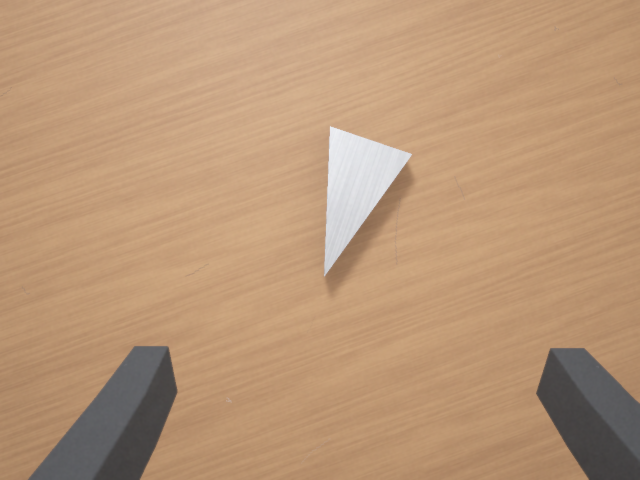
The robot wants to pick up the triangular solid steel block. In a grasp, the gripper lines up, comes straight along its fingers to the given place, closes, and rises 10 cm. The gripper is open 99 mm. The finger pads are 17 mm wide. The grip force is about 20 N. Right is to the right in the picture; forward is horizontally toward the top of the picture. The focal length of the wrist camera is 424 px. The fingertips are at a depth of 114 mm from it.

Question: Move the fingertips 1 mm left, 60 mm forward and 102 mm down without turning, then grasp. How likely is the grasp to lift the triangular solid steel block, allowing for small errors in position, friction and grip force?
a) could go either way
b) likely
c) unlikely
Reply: c
